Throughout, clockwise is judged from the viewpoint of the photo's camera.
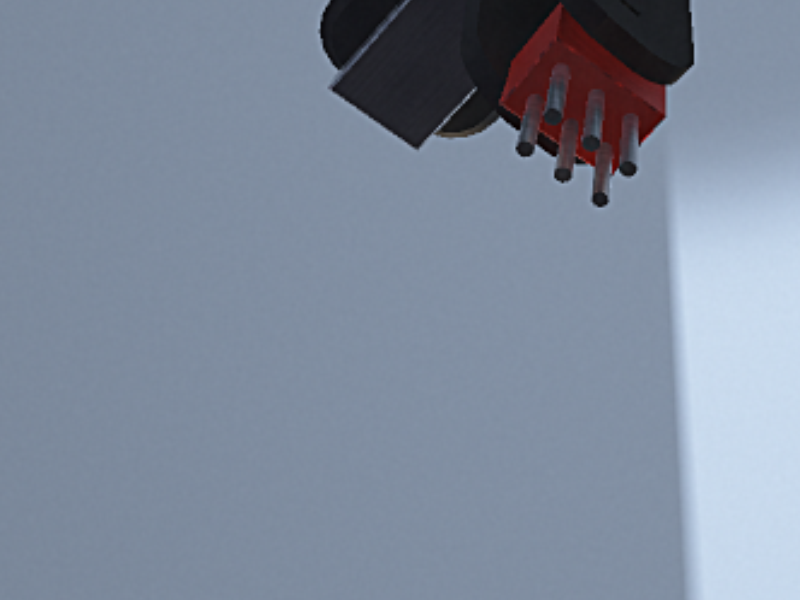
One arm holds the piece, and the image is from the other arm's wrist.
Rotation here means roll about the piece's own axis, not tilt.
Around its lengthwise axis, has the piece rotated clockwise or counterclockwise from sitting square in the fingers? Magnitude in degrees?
4 deg counterclockwise
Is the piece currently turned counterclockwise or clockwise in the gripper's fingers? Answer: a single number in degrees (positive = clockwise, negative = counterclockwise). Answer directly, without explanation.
-4
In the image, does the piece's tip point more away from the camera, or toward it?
toward
